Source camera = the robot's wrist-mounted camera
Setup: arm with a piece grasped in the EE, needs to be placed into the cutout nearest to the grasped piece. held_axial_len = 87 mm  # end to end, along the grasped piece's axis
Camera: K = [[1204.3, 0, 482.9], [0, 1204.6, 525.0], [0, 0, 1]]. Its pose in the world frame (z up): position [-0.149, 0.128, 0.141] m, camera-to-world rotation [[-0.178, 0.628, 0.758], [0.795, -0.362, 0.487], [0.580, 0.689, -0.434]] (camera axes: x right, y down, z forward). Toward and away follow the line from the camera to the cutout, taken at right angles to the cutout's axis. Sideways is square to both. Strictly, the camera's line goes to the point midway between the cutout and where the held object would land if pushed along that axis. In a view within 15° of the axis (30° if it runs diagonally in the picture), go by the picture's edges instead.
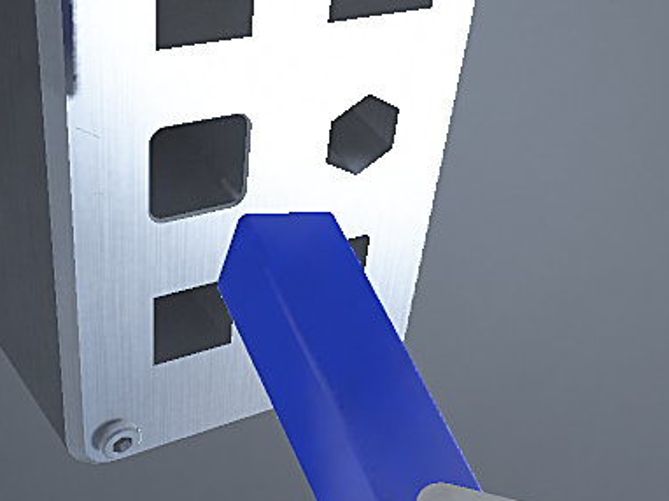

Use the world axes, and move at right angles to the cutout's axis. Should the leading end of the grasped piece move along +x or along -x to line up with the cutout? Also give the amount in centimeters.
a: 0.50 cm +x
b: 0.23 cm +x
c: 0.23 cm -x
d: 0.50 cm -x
a
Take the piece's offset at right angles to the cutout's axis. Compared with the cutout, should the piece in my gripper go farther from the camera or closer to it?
It should go farther from the camera.
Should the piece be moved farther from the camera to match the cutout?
Yes
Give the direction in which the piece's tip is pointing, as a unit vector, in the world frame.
[-0.13, 0.15, -0.98]
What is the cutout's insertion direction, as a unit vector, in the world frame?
[0.00, 0.00, -1.00]
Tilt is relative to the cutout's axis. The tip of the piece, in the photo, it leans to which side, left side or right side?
right
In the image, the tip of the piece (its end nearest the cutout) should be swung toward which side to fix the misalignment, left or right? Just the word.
left
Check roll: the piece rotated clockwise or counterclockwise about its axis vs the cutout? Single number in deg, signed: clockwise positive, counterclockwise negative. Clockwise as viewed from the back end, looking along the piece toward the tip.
8
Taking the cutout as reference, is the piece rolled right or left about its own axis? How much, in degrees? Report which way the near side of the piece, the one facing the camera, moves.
right, 8°
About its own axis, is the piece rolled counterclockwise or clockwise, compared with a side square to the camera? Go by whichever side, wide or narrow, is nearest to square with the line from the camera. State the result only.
clockwise
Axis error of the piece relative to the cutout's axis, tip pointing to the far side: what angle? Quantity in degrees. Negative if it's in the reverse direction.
-2
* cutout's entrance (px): x=200, y=169
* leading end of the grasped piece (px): x=275, y=251
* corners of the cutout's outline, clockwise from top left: x=151, y=131, x=249, y=113, x=243, y=202, x=151, y=223
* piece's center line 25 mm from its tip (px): x=387, y=475
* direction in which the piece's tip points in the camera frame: [-0.43, -0.81, 0.40]
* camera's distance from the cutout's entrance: 12.9 cm
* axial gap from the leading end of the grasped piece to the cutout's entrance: 1.95 cm
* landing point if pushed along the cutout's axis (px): x=172, y=130
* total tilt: 11°
